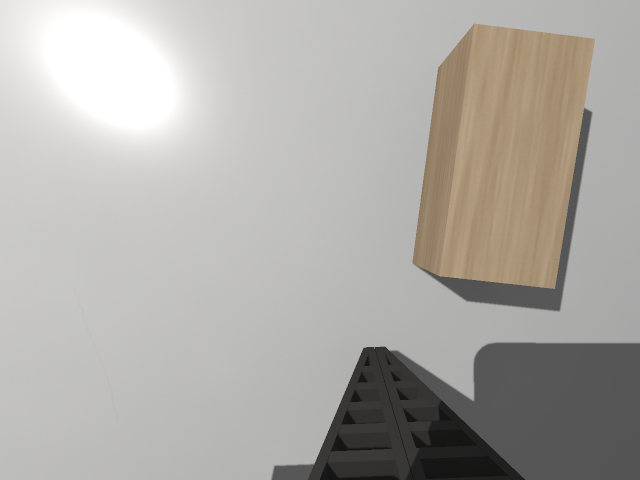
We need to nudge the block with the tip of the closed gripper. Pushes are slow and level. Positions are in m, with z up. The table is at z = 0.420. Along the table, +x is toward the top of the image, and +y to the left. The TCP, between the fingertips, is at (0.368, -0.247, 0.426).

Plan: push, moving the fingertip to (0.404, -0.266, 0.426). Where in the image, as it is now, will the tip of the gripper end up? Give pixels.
(437, 247)

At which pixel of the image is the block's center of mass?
(490, 167)

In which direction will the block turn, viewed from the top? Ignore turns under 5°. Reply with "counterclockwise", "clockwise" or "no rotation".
no rotation
